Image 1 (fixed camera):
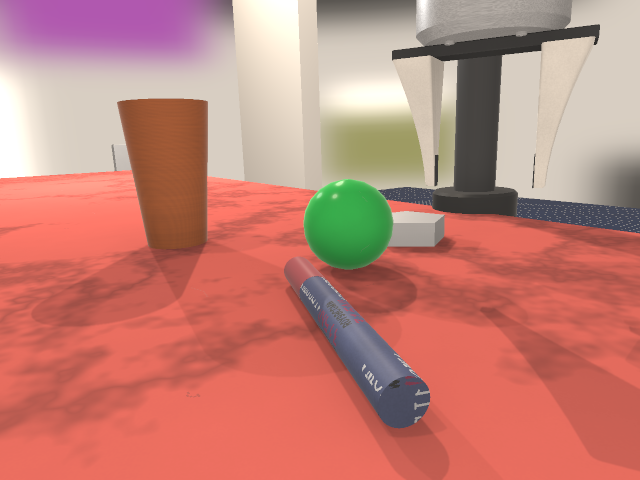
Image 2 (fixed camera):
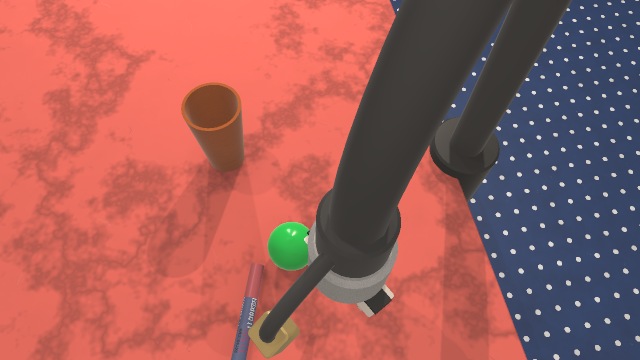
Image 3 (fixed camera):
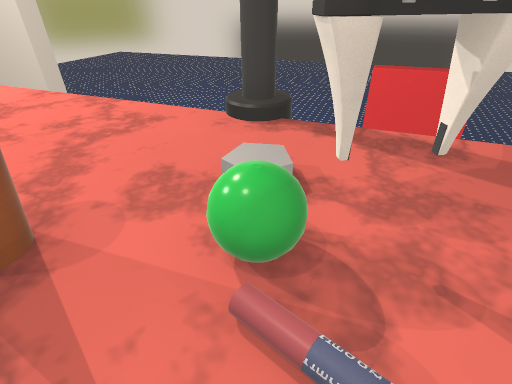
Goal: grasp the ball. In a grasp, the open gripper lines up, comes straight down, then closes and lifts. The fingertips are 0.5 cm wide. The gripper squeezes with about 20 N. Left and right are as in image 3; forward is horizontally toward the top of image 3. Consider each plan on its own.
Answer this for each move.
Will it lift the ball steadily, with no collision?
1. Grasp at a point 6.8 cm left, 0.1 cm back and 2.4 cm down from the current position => No.
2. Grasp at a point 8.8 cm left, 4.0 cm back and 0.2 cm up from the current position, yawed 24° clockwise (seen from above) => No.
